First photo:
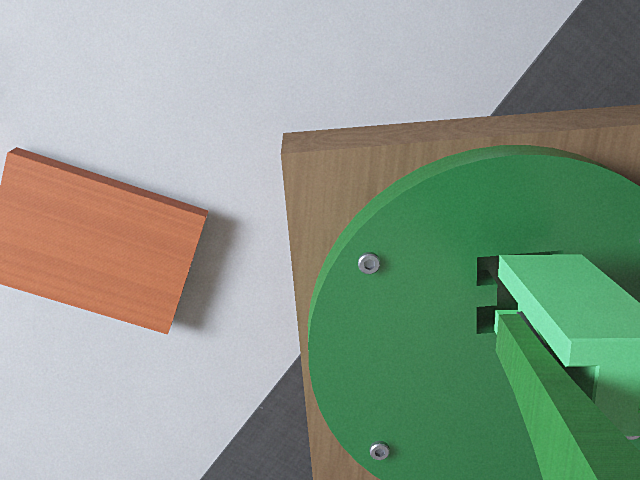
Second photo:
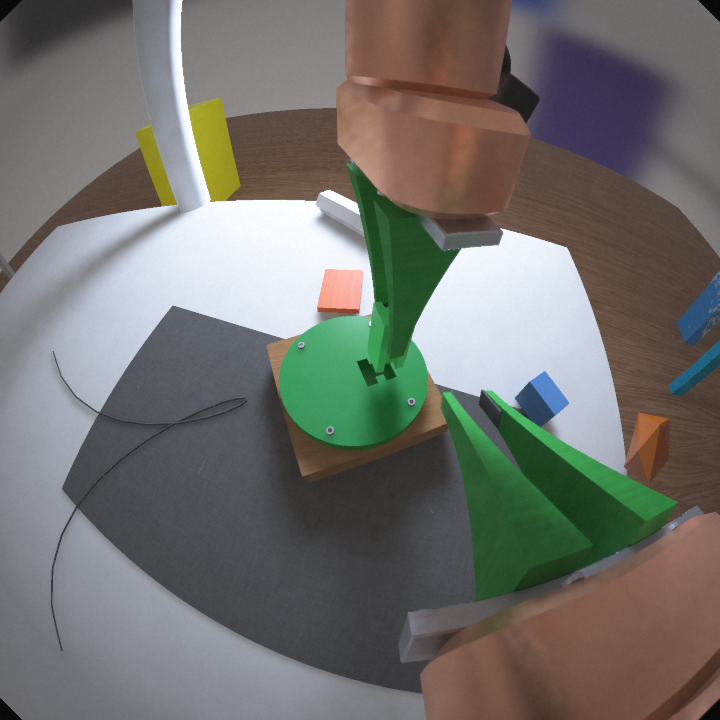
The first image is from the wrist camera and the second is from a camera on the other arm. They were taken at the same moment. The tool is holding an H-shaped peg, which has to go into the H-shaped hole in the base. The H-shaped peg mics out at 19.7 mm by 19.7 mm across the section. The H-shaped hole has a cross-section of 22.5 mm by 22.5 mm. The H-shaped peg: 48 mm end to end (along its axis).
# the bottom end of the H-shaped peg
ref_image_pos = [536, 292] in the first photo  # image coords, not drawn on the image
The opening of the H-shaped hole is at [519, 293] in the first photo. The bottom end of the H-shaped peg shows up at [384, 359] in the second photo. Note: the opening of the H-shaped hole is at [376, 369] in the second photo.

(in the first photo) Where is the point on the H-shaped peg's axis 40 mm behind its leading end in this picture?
[601, 369]
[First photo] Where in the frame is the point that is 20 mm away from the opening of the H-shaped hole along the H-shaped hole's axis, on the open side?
[544, 329]
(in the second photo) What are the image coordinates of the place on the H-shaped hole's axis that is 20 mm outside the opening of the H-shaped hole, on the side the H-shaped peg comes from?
[377, 353]
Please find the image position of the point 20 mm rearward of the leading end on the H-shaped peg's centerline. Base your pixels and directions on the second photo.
[388, 341]
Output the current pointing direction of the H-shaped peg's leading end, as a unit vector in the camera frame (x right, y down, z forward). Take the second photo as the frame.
[-0.06, 0.58, 0.82]
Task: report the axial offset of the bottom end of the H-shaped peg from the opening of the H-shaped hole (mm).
11 mm
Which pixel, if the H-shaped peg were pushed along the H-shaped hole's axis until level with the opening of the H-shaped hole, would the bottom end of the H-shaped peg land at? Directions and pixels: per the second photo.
[383, 367]
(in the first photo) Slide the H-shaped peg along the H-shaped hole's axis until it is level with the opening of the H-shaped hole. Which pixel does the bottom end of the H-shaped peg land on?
[522, 273]
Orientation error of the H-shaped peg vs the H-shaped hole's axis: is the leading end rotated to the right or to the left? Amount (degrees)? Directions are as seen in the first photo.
right, 1.4°
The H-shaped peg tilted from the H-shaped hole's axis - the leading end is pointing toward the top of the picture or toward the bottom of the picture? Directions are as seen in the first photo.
down
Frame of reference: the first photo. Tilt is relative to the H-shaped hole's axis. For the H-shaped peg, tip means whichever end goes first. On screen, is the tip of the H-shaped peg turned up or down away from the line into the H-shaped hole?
down
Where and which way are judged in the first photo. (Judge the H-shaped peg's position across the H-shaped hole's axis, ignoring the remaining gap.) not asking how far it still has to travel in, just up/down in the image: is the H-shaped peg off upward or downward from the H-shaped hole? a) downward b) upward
b
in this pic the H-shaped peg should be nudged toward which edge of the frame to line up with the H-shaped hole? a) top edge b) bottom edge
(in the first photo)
b
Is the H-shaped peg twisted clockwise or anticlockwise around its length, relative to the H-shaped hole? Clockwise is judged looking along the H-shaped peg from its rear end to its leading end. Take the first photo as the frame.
clockwise
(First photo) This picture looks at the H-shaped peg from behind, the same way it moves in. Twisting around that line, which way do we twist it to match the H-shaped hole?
Counterclockwise.
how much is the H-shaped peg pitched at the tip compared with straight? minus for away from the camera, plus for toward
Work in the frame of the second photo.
+2.8°
